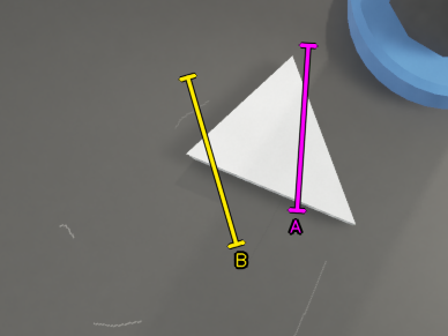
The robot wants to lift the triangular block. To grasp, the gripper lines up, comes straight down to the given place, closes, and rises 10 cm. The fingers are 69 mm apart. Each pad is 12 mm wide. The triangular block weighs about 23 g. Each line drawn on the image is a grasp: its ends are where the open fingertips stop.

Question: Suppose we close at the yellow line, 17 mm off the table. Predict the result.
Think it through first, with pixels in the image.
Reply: Open fingertips: (187, 77) and (236, 244)
Way in: clear.
Between the pads: nothing. They close 4 mm short of it.
Answer: The fingers miss it, and close on air.
